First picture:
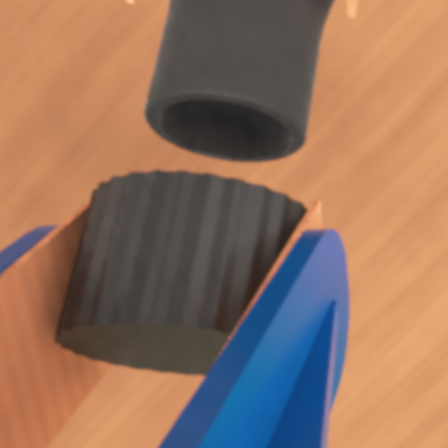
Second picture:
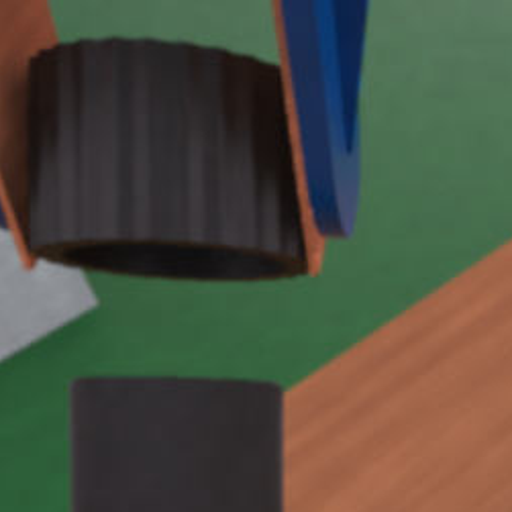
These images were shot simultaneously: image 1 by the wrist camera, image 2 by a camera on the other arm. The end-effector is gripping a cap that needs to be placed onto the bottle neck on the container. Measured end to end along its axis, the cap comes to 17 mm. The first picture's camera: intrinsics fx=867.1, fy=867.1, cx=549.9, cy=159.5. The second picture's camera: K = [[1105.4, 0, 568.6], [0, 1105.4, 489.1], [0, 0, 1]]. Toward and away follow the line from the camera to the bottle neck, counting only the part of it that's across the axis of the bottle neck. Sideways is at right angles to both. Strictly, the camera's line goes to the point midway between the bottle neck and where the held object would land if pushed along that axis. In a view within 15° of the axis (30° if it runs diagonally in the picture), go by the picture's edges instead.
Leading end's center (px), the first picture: x=209, y=214
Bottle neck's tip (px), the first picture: x=226, y=130
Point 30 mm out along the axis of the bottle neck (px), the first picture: x=179, y=368
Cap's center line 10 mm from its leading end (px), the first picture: x=194, y=294
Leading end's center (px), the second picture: x=178, y=262
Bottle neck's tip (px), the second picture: x=179, y=381
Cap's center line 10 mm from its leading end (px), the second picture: x=178, y=157
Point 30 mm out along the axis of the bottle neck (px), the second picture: x=177, y=67
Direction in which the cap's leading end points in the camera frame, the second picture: [-0.01, 1.00, 0.05]
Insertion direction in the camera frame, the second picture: [-0.01, 1.00, 0.05]
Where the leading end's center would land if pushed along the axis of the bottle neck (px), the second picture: x=179, y=381
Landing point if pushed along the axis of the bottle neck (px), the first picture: x=226, y=130
